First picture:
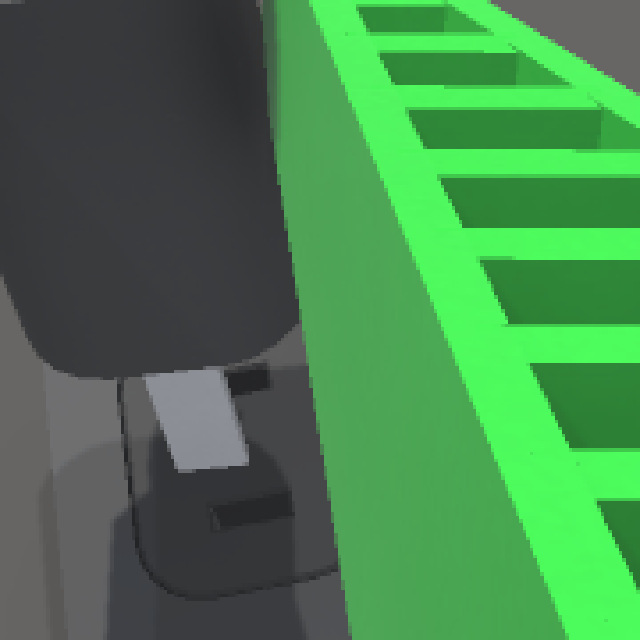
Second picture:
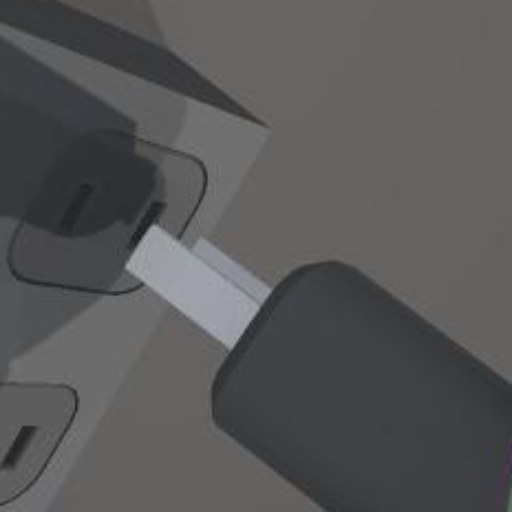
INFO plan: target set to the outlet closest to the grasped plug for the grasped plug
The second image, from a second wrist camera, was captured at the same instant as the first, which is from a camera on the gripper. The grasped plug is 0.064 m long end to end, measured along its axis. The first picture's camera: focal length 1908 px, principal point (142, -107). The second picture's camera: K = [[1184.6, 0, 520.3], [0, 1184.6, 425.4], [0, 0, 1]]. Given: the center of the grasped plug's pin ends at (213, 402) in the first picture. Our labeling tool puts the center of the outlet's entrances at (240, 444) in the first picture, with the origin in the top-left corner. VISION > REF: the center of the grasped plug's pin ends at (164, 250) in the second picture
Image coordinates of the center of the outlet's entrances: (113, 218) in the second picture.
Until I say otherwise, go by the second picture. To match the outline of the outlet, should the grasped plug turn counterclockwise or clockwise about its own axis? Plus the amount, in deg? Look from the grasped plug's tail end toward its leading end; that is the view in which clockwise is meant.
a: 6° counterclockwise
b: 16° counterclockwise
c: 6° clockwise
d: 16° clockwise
a
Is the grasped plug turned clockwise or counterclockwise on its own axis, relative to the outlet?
clockwise
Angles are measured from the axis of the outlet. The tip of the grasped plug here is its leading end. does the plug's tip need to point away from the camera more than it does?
yes
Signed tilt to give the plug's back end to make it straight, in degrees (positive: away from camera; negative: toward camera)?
-10°
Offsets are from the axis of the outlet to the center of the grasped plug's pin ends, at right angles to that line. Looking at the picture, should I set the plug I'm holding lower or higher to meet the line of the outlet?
lower
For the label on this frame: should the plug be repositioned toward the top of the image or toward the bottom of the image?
Bottom
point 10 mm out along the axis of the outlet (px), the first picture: (221, 399)
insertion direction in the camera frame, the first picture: [0.20, 0.63, 0.75]
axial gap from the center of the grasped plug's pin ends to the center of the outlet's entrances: 8.7 mm
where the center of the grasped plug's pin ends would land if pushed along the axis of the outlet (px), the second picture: (120, 212)
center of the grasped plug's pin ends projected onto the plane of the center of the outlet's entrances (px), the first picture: (229, 441)
